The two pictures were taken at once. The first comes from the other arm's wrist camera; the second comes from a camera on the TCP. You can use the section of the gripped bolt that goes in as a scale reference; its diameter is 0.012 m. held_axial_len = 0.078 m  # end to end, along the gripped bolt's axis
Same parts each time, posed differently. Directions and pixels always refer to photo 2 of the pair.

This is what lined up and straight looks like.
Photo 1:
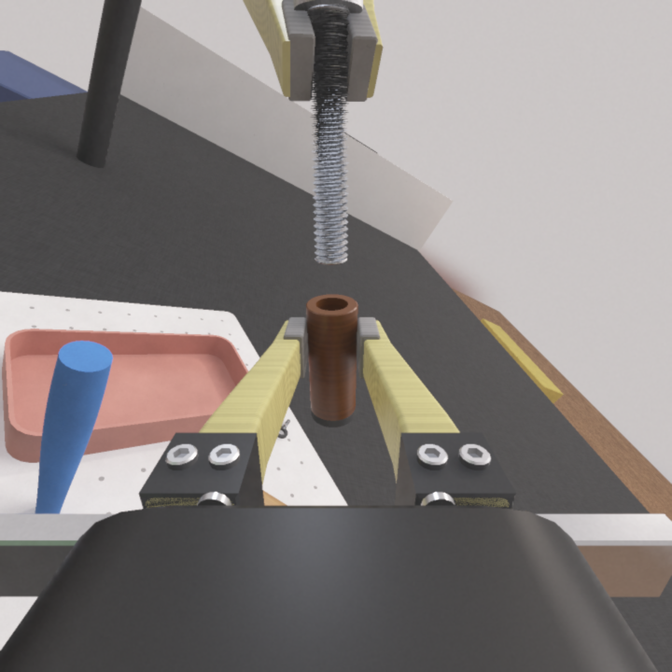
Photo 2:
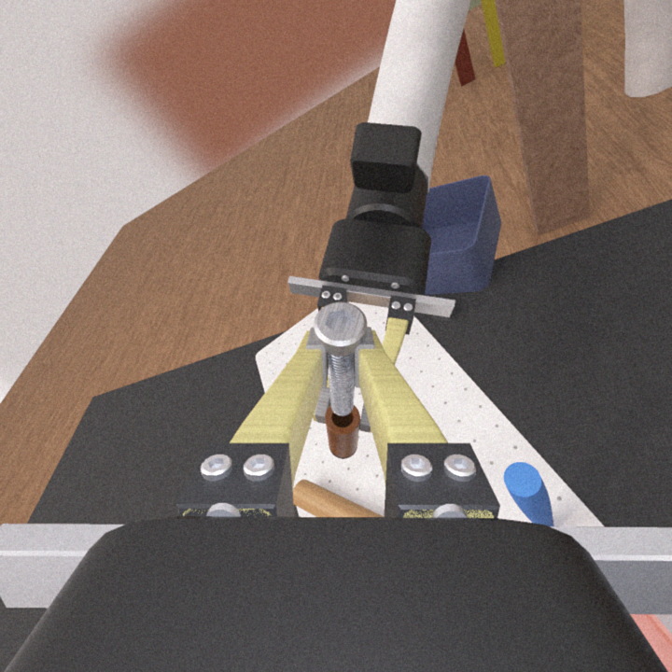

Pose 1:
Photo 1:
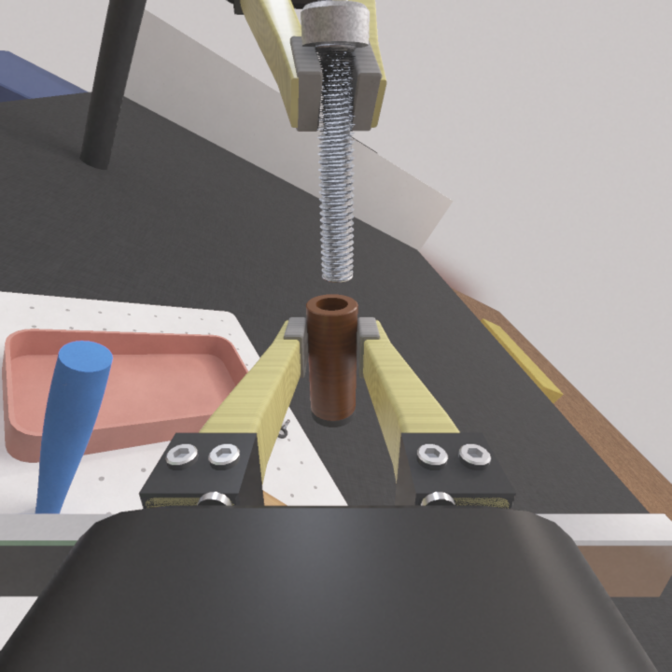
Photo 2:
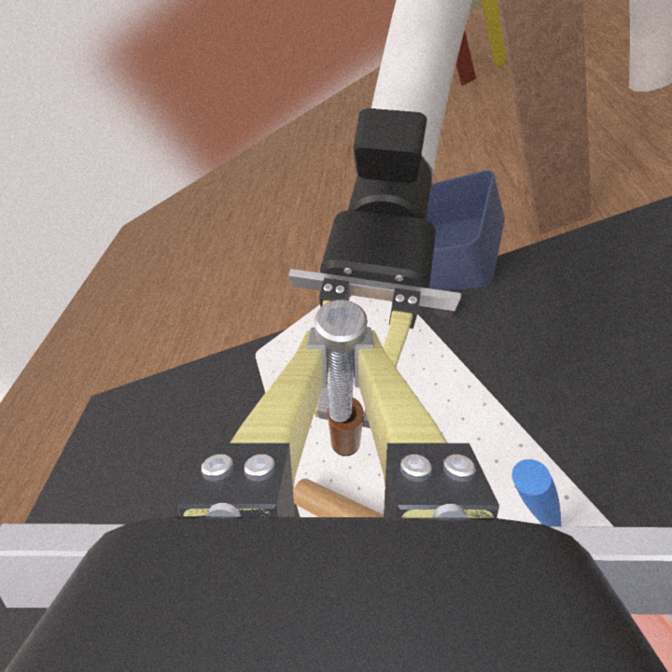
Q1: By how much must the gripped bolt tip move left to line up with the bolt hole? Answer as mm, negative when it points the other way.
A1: -2.9
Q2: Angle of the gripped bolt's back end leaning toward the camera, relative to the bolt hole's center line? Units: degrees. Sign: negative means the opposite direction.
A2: -3
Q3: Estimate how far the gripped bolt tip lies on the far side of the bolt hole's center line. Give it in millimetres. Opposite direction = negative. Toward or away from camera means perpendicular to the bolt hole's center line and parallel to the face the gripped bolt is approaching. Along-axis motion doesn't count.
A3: -3.1
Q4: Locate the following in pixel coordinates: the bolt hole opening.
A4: (345, 412)
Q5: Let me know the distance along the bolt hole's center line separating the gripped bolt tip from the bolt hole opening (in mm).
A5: 9.5 mm

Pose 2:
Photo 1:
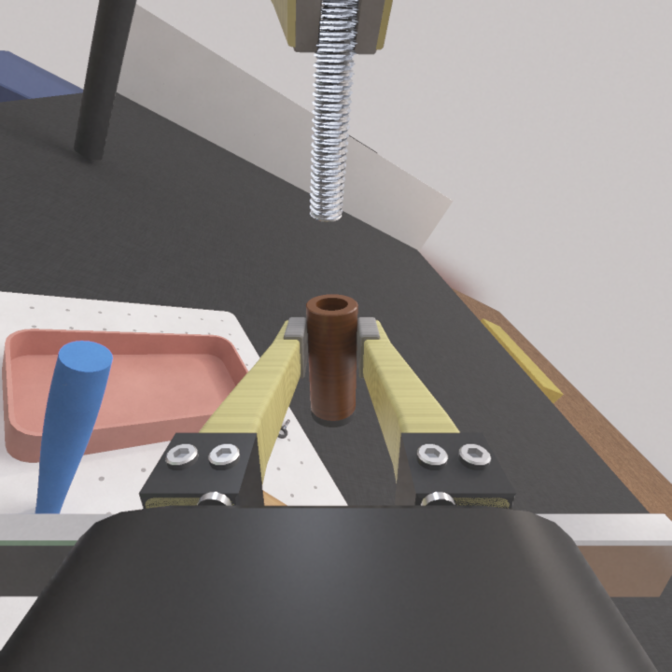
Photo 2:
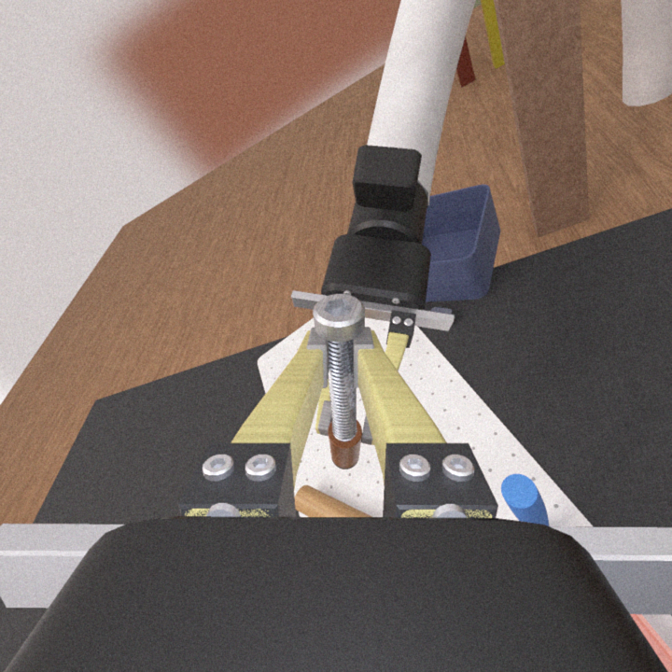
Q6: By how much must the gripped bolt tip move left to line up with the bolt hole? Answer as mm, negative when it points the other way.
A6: -0.1
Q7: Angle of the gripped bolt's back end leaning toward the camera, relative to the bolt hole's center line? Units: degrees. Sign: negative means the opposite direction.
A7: -16
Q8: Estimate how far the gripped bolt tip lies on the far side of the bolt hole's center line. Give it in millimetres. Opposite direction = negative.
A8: -10.2
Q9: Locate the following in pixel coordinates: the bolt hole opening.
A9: (345, 430)
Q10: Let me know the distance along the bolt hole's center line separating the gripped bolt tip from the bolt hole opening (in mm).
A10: 31.0 mm
